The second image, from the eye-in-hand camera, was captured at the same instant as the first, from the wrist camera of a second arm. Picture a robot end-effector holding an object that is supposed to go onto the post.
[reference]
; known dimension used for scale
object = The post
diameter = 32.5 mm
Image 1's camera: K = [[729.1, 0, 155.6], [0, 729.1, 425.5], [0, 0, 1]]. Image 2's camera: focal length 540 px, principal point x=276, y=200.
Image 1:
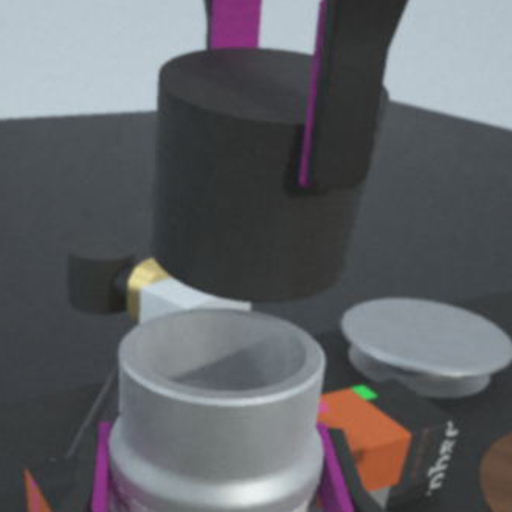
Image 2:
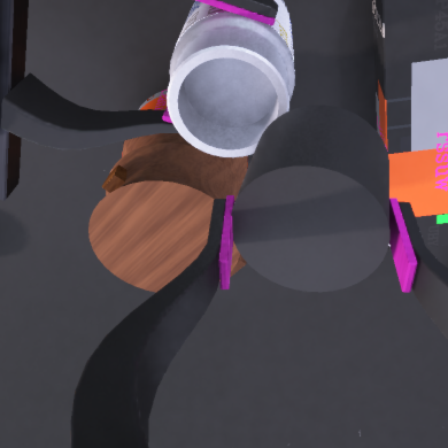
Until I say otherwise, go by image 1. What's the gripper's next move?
Tilt the object's tail end 3.8° to the left and 8.9° further from the camera, pivoting on its leading end. Shift the object 3.1 mm to the left and 28.8 mm nearer to the camera. Then slide it straight on.

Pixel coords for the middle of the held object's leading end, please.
x=246, y=250

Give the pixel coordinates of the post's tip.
x=221, y=348

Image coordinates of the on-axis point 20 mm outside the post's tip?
x=229, y=223

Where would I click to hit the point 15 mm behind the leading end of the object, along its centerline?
x=258, y=172

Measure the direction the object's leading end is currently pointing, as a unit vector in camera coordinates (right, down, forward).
[-0.06, 0.74, 0.67]

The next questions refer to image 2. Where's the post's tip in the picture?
x=228, y=106

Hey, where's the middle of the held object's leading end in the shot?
x=321, y=165

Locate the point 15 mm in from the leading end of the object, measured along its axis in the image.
x=315, y=197

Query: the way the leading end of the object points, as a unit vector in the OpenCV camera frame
[0.16, -0.57, 0.80]

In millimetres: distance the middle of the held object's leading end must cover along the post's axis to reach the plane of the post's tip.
5.9 mm

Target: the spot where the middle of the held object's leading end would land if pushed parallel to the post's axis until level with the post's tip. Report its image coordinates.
x=319, y=154

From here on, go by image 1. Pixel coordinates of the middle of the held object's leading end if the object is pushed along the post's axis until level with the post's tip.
x=244, y=280

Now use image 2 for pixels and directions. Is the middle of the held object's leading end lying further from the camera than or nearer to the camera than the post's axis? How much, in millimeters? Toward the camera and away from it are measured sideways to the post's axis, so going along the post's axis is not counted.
Further, 15.0 mm
